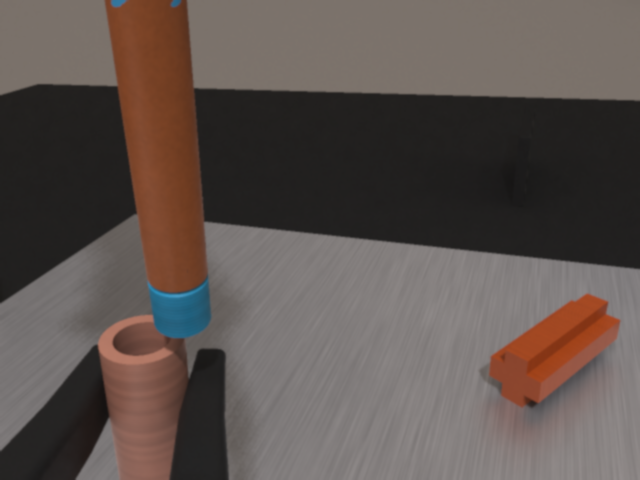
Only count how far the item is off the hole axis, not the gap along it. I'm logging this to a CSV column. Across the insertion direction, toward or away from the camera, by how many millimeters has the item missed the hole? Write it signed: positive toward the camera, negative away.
5.4
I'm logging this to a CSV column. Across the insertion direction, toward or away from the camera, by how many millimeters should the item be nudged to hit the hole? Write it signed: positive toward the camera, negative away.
-5.4
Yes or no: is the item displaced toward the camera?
Yes
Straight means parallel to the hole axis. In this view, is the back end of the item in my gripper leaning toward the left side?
Yes
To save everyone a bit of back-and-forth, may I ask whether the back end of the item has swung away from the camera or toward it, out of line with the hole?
Toward
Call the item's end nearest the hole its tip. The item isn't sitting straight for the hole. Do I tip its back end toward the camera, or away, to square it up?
Away
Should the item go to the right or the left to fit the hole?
It should go to the left.
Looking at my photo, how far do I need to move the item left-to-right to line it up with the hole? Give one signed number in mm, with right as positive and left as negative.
-6.9 mm
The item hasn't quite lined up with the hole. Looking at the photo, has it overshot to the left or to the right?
It has overshot to the right.
